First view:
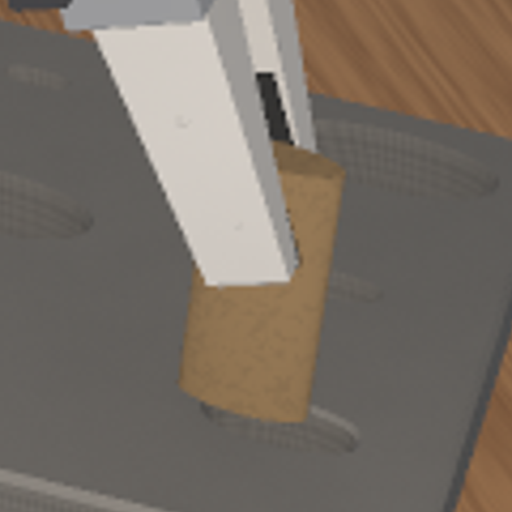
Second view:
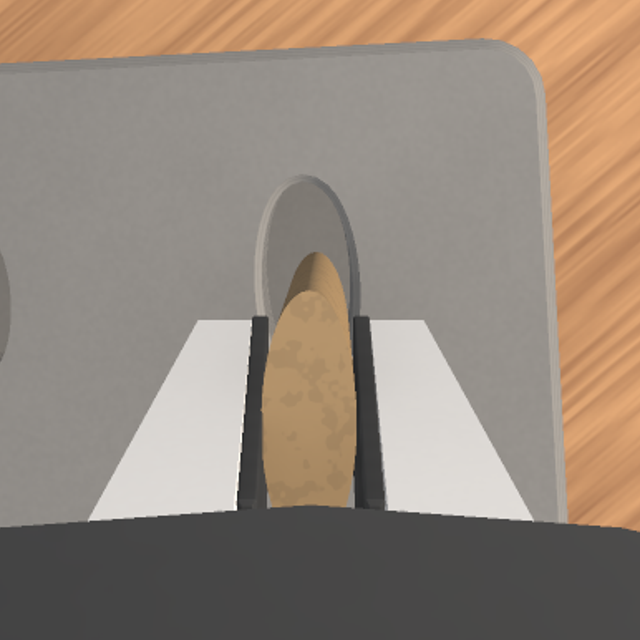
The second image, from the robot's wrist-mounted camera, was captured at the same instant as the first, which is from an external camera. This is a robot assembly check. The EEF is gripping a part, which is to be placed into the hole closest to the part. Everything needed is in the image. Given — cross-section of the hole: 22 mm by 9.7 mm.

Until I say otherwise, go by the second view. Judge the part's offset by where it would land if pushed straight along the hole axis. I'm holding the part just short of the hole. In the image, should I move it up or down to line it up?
up
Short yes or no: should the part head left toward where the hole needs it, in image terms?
Yes
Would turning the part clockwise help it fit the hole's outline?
No.
